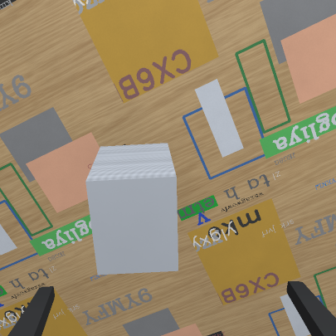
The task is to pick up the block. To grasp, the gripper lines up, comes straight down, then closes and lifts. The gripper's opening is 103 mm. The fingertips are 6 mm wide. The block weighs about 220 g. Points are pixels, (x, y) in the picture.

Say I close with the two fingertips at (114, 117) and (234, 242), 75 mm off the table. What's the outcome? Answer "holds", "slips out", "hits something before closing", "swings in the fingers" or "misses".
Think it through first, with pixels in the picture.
Way in: clear.
Between the pads: nothing. They close 3 mm short of it.
Answer: misses
